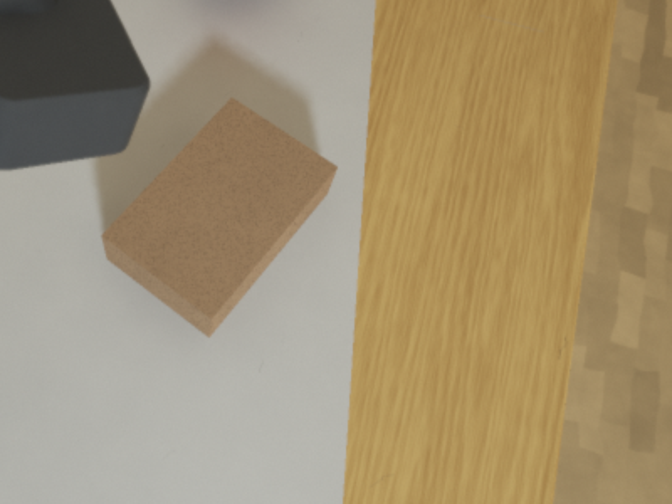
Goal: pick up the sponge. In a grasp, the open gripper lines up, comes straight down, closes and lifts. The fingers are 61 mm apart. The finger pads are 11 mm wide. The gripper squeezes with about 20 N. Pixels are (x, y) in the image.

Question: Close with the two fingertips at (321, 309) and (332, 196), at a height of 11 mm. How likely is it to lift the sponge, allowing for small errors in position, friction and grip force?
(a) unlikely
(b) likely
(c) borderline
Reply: a
